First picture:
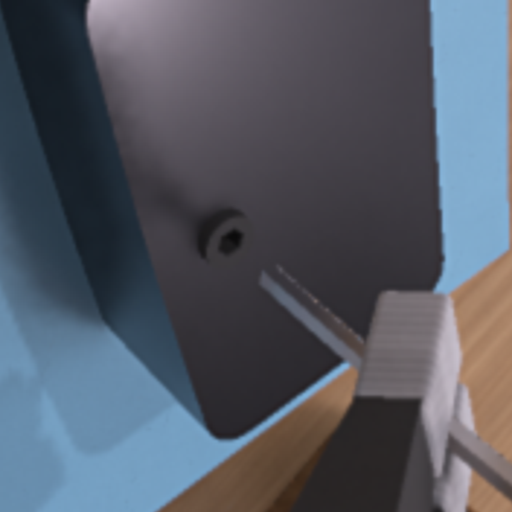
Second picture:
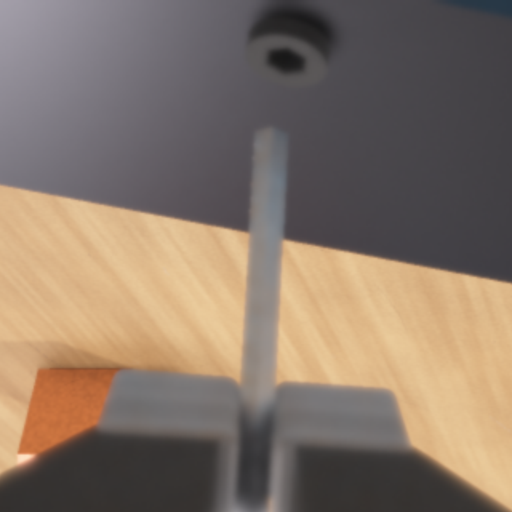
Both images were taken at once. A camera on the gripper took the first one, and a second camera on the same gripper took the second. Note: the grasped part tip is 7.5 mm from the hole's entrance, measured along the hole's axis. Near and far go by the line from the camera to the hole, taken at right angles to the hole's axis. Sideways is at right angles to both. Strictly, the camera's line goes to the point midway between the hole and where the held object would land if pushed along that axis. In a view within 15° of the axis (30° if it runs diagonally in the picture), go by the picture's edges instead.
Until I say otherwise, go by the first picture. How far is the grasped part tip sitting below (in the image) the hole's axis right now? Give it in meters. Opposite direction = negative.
-0.0001
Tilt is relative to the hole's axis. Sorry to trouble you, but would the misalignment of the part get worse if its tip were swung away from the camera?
Yes
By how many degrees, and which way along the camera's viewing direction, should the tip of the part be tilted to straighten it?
8° toward the camera
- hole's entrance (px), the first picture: (231, 243)
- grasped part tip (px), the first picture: (269, 275)
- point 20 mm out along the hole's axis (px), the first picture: (338, 335)
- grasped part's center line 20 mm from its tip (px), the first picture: (372, 366)
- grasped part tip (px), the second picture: (271, 136)
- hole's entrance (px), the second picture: (286, 61)
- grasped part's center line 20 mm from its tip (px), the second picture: (260, 345)
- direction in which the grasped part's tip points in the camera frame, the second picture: [-0.01, -0.92, 0.39]
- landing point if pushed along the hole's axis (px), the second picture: (285, 62)
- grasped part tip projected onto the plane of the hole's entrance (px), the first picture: (231, 242)
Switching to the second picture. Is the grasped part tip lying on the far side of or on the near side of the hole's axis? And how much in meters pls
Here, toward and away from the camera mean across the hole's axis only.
0.0001 m to the far side
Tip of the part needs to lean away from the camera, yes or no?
No
